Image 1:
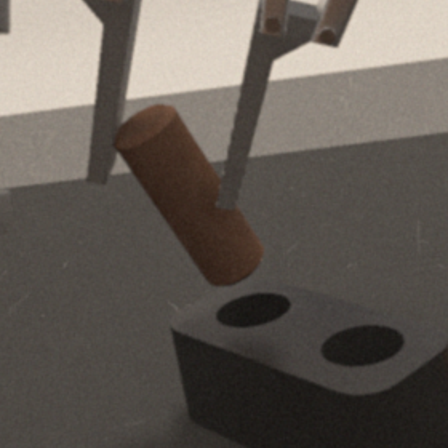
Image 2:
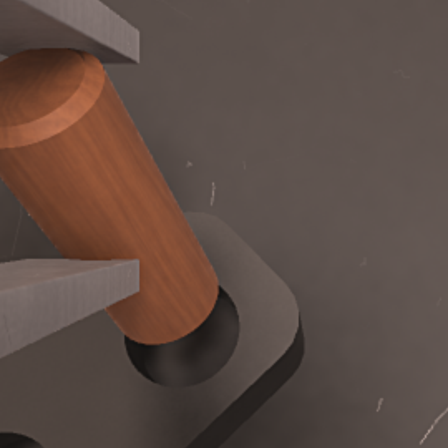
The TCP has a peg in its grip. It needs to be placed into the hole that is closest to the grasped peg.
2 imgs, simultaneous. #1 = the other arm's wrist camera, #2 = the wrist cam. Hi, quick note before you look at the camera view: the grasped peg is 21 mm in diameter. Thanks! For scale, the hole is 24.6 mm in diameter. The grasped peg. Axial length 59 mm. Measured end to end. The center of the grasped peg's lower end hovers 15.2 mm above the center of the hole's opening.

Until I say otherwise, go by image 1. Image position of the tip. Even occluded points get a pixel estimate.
(237,267)
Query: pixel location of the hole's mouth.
(253,309)
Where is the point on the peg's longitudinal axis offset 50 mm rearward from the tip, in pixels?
(156,145)
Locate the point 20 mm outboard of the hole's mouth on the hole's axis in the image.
(243,253)
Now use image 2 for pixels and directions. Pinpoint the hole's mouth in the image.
(182,330)
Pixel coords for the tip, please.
(170,302)
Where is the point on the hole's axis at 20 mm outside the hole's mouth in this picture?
(163,309)
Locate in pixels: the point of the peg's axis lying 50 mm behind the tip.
(55,128)
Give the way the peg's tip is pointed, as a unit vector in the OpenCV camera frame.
[0.13, 0.63, 0.77]
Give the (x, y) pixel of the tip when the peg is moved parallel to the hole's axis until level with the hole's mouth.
(184,318)
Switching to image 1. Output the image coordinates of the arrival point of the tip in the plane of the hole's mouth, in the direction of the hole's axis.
(245,310)
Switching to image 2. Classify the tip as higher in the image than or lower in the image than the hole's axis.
higher
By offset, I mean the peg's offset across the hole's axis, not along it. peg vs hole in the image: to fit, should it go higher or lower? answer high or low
low
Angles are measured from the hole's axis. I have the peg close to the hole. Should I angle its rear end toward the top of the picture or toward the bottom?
Bottom
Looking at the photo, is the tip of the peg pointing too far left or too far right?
It's pointing too far right.
